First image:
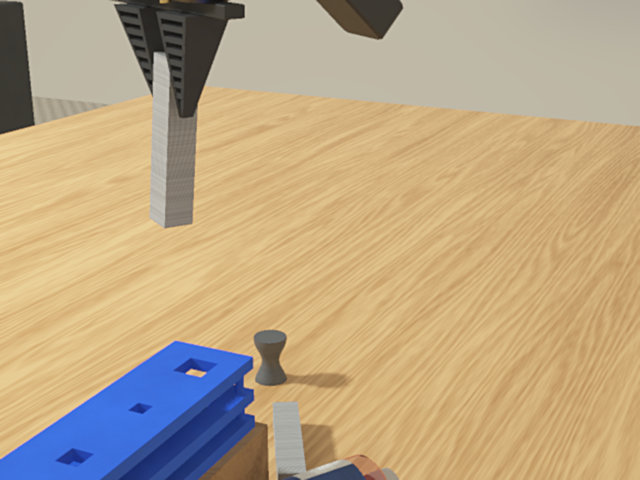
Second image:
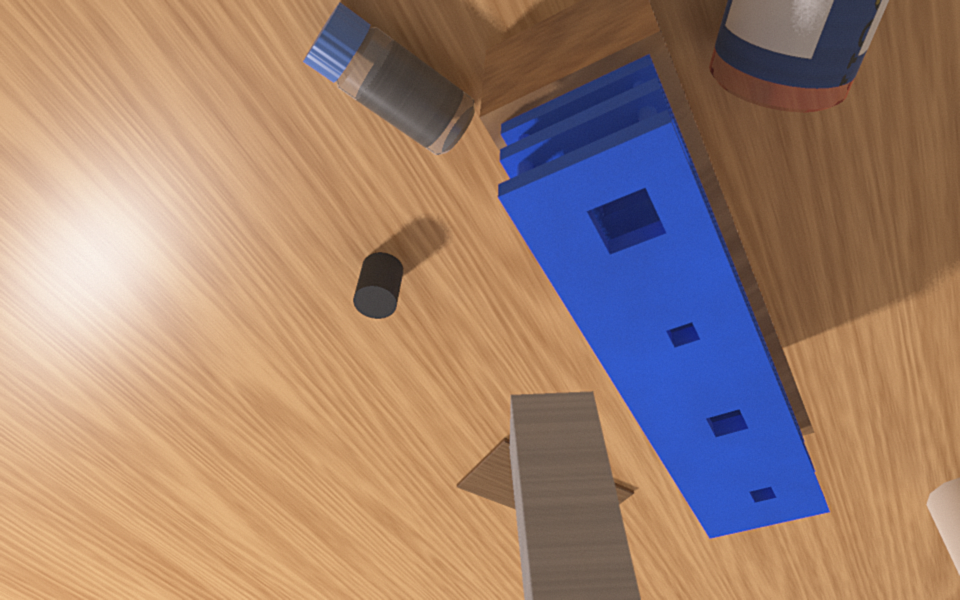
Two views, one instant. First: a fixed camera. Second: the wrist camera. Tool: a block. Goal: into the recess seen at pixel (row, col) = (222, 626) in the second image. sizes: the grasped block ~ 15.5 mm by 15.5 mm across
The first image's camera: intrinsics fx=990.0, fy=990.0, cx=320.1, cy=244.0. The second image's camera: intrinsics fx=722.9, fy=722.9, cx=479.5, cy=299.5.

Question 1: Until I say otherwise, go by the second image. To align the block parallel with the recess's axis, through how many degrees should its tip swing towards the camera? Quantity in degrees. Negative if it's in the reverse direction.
+2
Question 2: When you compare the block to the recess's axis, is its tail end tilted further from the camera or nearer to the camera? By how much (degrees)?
Nearer, 2 degrees
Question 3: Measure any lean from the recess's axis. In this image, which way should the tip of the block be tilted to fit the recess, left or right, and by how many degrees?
Right, 6 degrees
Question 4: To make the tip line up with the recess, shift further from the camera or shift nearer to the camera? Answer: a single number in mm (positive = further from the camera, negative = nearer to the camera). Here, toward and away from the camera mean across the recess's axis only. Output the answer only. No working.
+6.3
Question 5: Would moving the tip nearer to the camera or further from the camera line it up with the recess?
Further
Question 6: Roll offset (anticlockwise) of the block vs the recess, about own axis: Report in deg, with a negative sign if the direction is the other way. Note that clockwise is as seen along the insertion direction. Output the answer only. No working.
-28
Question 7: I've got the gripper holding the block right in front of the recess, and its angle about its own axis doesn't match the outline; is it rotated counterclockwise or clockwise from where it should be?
It's rotated 28° clockwise from where it should be.
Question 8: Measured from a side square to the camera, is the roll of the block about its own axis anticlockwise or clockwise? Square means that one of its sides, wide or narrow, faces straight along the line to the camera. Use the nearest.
Clockwise
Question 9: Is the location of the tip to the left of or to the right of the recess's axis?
Left
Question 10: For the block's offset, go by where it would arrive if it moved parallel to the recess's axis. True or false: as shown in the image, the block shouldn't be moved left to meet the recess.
True
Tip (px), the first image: (171, 221)
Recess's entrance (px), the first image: (195, 367)
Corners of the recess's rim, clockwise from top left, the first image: (172, 370), (190, 357), (218, 363), (201, 377)
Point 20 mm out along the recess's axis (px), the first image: (193, 330)
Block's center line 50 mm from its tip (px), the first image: (174, 122)
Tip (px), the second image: (550, 420)
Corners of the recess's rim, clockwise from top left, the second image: (586, 211), (645, 187), (666, 233), (609, 254)
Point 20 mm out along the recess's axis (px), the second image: (635, 269)
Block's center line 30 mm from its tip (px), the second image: (572, 560)
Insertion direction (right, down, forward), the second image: [0.04, -0.66, 0.75]
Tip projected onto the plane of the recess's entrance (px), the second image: (542, 213)
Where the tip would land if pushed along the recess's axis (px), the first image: (178, 350)
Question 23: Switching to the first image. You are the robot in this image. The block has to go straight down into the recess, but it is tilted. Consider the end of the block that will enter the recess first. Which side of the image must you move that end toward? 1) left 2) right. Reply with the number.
2
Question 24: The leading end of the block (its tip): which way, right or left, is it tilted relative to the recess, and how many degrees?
Left, 5°
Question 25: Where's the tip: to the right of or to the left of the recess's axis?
Left
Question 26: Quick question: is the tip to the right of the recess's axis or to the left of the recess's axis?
Left
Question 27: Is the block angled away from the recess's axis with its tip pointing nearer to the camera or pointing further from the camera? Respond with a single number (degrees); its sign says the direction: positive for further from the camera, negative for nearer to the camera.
+3
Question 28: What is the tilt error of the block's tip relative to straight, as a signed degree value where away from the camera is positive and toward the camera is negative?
+3°
